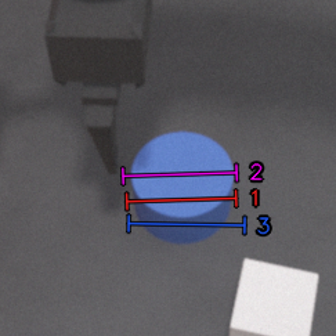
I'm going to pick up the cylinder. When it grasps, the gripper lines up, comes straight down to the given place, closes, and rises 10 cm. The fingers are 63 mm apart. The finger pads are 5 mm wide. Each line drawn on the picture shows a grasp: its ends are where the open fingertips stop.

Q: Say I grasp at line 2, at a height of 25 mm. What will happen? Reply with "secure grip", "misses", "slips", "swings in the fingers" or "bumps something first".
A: secure grip
